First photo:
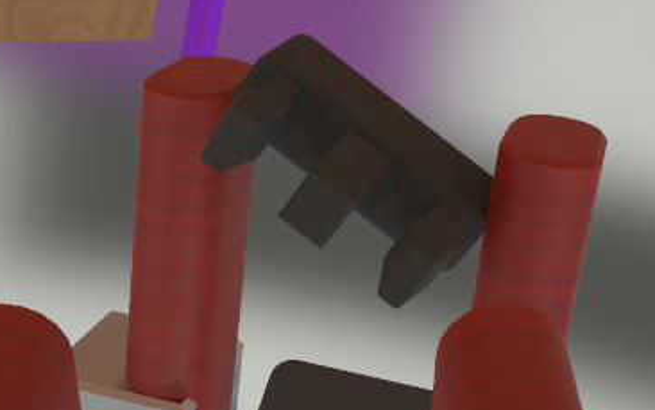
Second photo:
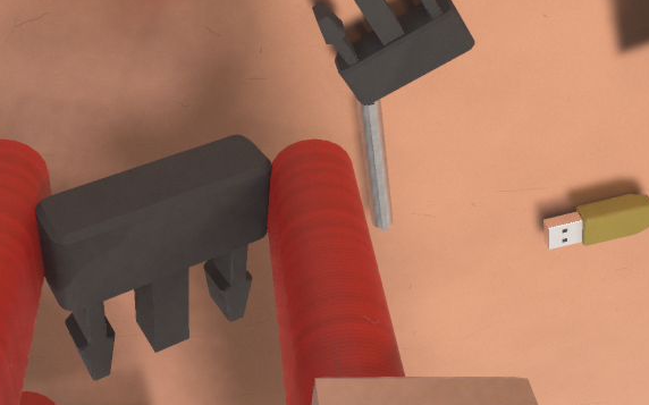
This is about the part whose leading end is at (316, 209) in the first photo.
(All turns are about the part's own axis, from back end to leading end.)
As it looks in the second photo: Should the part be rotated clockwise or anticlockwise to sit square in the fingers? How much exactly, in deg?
28° clockwise

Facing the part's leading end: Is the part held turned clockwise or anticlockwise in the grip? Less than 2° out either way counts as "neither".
Clockwise

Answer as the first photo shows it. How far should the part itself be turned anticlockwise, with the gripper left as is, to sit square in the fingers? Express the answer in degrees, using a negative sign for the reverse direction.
28

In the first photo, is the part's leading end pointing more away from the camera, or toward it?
Toward

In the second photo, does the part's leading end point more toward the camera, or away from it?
Away

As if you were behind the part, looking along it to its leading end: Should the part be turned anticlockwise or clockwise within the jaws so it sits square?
Clockwise
